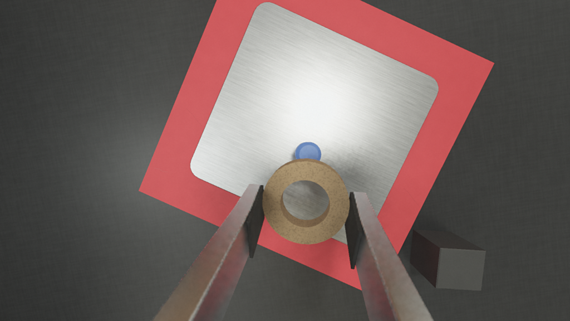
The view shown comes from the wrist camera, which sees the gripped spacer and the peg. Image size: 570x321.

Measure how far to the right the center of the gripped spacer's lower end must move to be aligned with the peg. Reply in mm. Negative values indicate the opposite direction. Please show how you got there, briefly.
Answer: Leading end at [305, 198], peg at [308, 154]
Gap along the axis ≈ 7.0 mm
Pushed straight on, it lands at [304, 195]
Its miss has a component of 3.7 px to the left
Scale that way ≈ 1.71 px/mm
Offset = 3.7 / 1.71 = 2.2 mm
So: 2.2
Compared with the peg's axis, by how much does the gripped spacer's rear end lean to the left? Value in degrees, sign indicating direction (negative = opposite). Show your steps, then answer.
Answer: Leading end at [305, 198]
10 mm back along its center line: [304, 204]
If it were straight, that would be at [307, 202]
The difference has a component of 2.3 px to the left
At about 1.93 px/mm, that's 2.3 / 1.93 = 1.2 mm
Its rear end leans asin(1.2 / 10) = 7° that way, so its leading end points to the right
So: 7
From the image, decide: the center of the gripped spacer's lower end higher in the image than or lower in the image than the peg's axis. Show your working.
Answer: Leading end at [305, 198], peg at [308, 154]
Gap along the axis ≈ 7.0 mm
Pushed straight on, it lands at [304, 195]
Its miss has a component of 40.8 px toward the bottom of the picture
Scale that way ≈ 1.69 px/mm
Offset = 40.8 / 1.69 = 24.1 mm
So: Lower
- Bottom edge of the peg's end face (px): [308, 164]
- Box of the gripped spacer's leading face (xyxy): [266, 158, 347, 235]
